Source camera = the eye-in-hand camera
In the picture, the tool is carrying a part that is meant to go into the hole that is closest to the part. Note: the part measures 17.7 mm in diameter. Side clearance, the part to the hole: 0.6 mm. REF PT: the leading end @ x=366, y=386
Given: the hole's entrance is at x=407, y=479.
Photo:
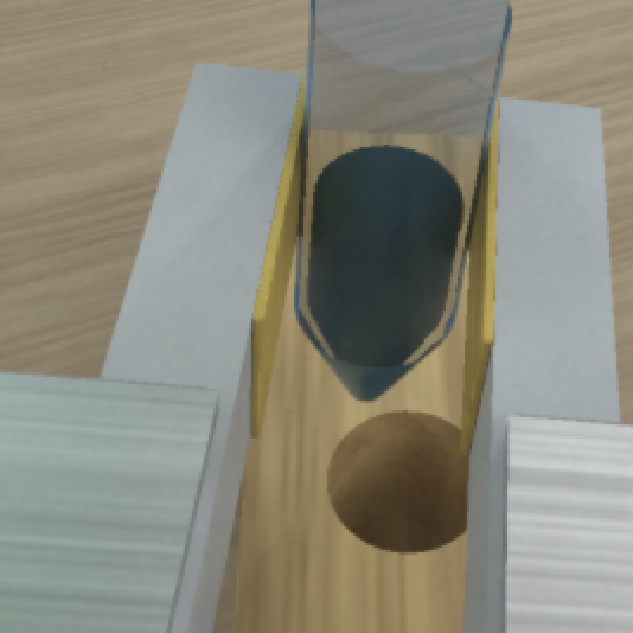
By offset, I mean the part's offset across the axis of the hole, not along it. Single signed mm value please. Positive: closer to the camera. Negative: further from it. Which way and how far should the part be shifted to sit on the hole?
7

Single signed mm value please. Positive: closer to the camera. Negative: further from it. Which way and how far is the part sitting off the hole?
-7

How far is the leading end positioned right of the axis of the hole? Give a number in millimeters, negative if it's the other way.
-6

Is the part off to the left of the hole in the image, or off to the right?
It's off to the left.
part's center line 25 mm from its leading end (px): x=383, y=246
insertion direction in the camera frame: [-0.16, 0.73, 0.67]
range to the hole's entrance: 16.3 cm
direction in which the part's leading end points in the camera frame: [-0.17, 0.73, 0.66]
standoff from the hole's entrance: 8 mm
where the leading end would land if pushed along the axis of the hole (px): x=361, y=424
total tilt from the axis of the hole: 0 degrees
